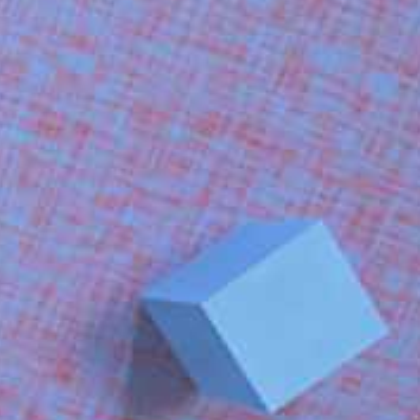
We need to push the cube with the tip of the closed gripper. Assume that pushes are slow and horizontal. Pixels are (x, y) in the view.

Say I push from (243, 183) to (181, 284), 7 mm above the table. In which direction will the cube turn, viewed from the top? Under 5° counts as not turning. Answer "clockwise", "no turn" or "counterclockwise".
counterclockwise
